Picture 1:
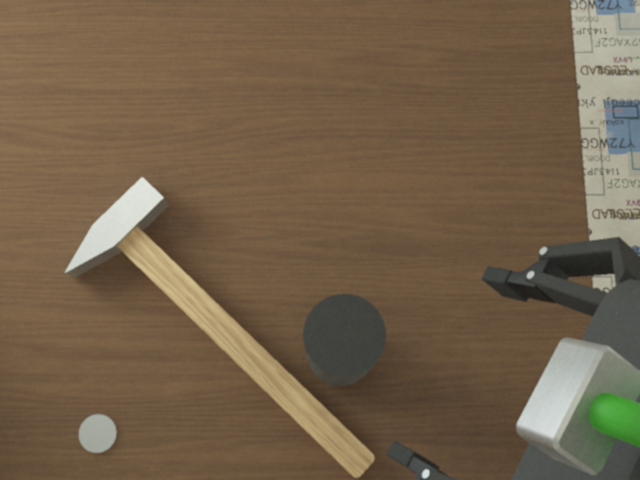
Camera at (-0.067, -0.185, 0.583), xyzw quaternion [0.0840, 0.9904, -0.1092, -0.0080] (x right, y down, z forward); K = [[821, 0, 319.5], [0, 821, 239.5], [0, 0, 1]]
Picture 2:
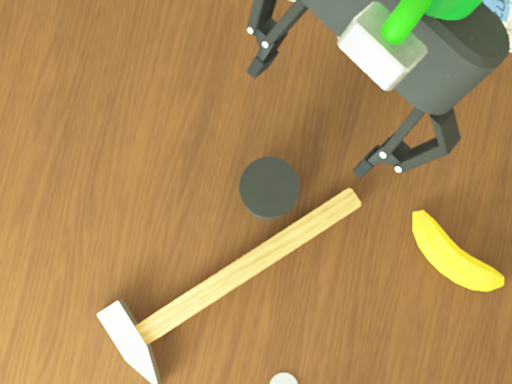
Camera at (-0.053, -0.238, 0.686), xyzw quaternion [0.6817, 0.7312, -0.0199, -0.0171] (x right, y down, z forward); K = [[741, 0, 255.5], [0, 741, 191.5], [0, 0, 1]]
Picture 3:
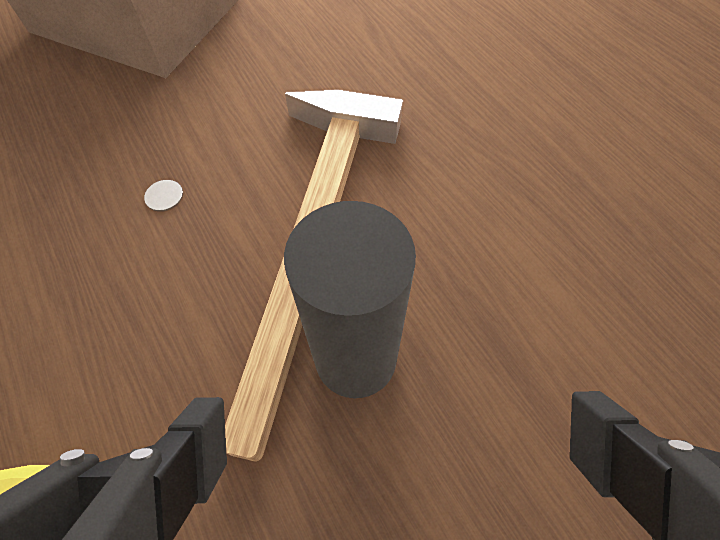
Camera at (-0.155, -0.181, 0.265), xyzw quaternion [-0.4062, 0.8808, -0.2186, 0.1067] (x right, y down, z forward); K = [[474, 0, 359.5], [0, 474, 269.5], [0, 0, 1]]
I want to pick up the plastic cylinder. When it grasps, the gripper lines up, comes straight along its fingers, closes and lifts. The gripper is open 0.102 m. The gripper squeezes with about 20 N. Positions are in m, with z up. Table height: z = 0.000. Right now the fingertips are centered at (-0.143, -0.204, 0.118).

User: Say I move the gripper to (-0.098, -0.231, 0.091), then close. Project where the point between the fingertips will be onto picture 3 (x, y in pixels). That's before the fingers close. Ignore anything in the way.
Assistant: (368, 307)

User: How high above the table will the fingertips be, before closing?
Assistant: 0.091 m

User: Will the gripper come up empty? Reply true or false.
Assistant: false

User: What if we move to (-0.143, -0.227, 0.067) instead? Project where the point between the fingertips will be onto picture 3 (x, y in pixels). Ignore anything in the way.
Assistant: (431, 413)

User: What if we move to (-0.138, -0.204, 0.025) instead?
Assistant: (379, 456)

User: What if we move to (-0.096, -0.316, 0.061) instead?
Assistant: (490, 227)

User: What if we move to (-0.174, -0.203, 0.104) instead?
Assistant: (464, 523)

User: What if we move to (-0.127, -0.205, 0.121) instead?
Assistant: (365, 384)
